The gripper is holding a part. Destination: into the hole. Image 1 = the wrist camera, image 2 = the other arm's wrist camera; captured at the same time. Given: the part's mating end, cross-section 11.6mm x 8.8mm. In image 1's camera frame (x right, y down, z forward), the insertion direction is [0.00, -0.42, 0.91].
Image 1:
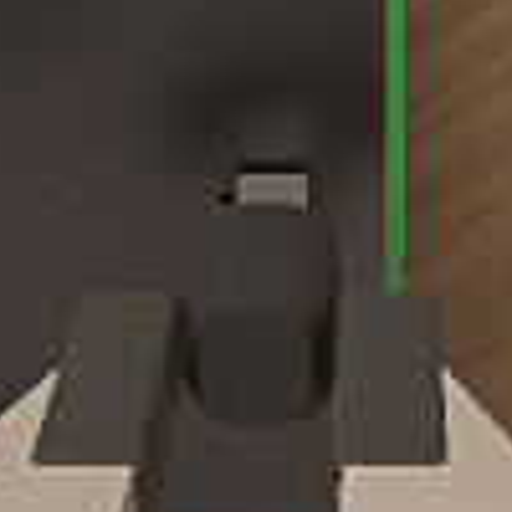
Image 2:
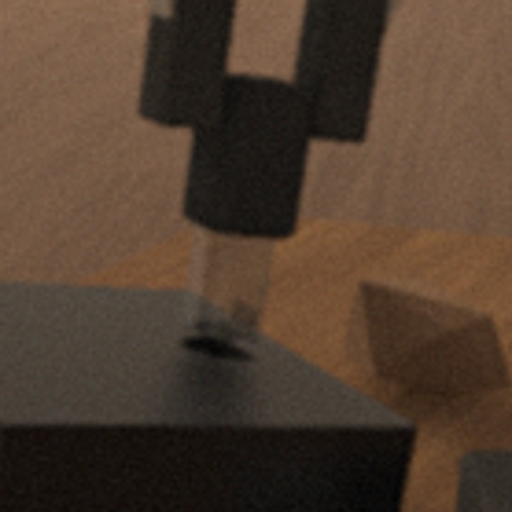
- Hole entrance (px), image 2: (219, 347)
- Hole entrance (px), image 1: (274, 217)
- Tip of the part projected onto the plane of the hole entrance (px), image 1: (275, 217)
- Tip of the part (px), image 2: (222, 330)
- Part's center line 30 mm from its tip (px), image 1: (258, 343)
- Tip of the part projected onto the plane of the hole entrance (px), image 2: (219, 347)
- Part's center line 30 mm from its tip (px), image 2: (253, 118)
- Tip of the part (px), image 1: (274, 226)
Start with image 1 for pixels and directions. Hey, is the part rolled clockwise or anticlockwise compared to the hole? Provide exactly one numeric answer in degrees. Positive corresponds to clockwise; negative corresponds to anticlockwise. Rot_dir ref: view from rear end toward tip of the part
0
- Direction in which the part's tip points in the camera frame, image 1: [0.00, -0.42, 0.91]
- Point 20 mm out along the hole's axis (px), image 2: (239, 209)
